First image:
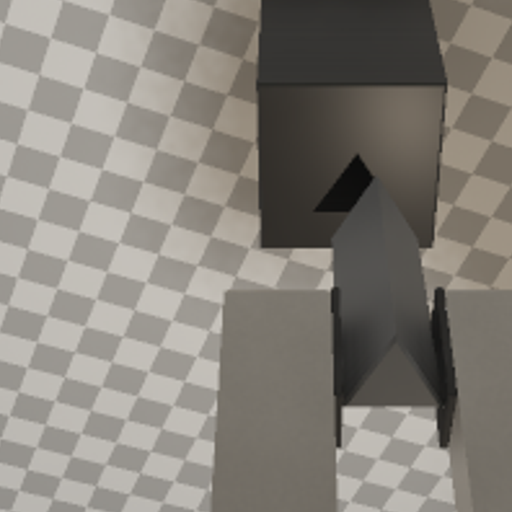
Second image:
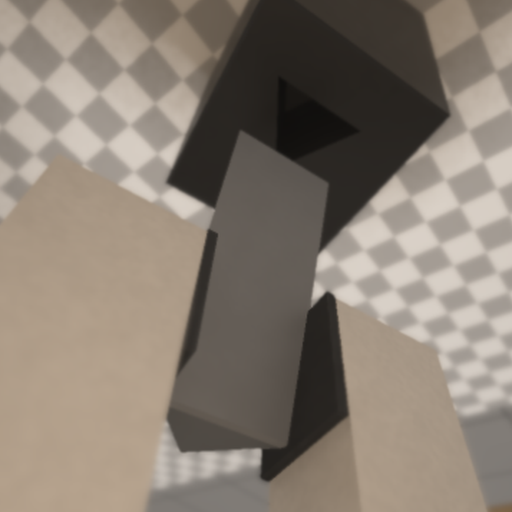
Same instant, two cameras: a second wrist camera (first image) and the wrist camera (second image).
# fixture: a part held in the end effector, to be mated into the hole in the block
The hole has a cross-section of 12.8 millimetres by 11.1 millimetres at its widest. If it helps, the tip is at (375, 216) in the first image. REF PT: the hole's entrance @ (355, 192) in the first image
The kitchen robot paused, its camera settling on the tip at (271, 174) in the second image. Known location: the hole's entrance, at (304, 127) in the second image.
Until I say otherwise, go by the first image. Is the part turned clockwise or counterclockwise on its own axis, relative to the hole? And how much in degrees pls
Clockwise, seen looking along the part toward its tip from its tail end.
0 deg
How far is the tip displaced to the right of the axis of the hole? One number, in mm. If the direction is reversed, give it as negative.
2.5
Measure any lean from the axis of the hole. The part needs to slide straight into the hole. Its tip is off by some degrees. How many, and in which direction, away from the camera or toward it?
7 degrees, away from the camera.
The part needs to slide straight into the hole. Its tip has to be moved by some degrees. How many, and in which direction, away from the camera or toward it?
7 degrees, toward the camera.
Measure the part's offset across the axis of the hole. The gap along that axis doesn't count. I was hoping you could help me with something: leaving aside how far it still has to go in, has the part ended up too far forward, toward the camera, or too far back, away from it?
forward
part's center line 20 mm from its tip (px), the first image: (385, 305)
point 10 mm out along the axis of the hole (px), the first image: (359, 237)
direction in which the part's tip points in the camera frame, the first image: [0.01, -0.42, 0.91]
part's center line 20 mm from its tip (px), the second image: (240, 303)
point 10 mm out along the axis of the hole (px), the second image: (299, 169)
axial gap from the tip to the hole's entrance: 9.1 mm
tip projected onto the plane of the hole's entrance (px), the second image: (278, 137)
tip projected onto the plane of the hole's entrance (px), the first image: (371, 176)
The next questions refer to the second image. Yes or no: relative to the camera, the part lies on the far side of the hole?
Yes
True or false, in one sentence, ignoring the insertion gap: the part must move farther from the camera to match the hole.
False, it must not move farther from the camera.
